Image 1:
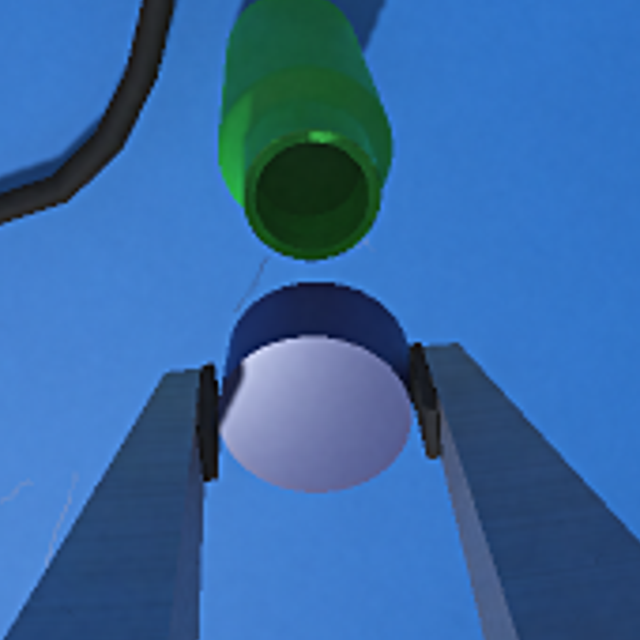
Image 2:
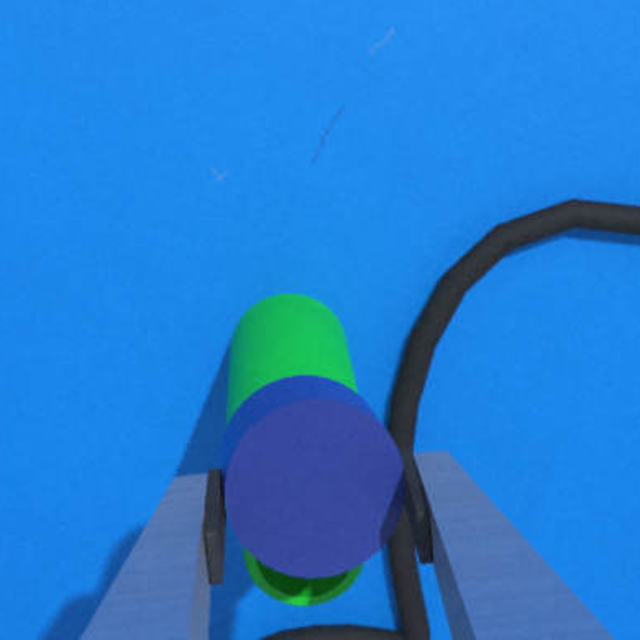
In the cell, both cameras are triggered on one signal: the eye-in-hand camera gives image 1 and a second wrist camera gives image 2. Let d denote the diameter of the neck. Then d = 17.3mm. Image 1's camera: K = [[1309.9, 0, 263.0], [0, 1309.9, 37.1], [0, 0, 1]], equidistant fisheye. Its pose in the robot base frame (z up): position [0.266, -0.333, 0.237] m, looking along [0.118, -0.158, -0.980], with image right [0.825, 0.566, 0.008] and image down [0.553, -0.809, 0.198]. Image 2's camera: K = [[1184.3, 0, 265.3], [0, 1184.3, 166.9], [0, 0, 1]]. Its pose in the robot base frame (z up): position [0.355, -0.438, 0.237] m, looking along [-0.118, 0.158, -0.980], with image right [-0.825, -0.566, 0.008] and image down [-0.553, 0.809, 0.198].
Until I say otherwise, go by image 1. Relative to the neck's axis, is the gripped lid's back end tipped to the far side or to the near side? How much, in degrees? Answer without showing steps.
far side, 7°
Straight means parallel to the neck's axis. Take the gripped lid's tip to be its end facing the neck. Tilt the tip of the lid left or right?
Left
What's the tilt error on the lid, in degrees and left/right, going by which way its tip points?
6° right
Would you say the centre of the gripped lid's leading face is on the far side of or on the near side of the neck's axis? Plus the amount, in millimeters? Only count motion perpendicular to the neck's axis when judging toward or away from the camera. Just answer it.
far side, 18 mm
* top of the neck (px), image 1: [312, 196]
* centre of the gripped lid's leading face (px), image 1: [318, 358]
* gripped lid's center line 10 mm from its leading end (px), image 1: [315, 405]
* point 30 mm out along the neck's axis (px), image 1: [325, 289]
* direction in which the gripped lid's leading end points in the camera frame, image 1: [0.08, -0.33, 0.94]
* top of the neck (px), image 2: [304, 552]
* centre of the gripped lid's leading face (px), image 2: [303, 457]
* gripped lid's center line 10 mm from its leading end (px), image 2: [313, 482]
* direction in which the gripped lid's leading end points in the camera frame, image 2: [-0.09, -0.06, 0.99]
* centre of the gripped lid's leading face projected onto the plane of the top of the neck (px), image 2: [301, 431]
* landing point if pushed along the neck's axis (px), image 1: [315, 331]
